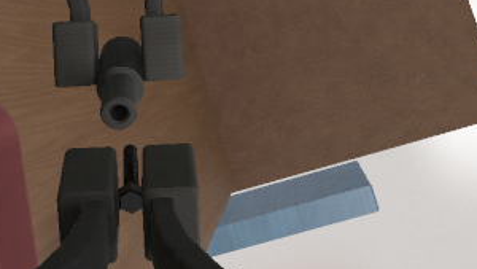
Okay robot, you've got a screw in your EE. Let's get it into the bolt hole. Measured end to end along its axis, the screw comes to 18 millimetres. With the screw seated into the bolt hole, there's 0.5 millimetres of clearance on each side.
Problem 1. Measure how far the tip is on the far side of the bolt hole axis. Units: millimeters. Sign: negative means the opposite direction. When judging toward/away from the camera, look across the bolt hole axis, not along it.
2.6
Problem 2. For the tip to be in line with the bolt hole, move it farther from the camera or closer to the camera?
Closer
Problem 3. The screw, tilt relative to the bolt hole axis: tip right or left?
Left
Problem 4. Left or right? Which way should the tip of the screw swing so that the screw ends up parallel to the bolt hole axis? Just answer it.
Right
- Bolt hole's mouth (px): x=118, y=114
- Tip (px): x=130, y=150
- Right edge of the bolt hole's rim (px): x=127, y=114
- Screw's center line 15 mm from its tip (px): x=131, y=192
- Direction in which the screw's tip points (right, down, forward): [-0.05, -0.27, 0.96]
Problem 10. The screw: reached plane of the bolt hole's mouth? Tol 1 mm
No
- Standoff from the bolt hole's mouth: 10.3 mm
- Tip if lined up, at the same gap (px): x=117, y=138
